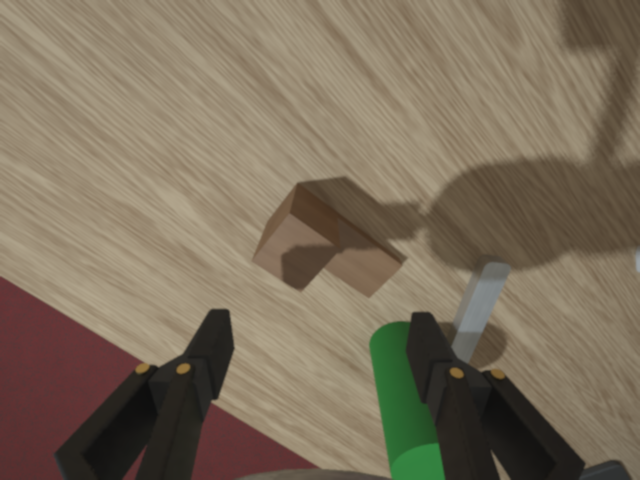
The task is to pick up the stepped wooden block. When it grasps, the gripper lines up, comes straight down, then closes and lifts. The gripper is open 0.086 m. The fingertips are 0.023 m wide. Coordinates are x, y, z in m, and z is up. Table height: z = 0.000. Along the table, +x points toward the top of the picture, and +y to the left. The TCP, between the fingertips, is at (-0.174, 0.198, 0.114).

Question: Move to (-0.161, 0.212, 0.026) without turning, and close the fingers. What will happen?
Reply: It's held firmly, and lifts cleanly.

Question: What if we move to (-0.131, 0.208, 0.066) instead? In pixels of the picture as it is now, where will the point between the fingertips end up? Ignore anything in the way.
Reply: (303, 213)

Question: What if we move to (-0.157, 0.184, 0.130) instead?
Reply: (354, 325)

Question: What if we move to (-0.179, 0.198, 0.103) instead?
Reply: (320, 324)

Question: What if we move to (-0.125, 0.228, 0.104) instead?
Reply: (255, 230)

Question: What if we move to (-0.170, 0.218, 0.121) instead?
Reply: (278, 334)

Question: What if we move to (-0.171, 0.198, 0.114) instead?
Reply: (320, 325)

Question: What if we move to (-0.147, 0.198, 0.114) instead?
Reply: (320, 283)

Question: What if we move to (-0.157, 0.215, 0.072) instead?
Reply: (291, 258)
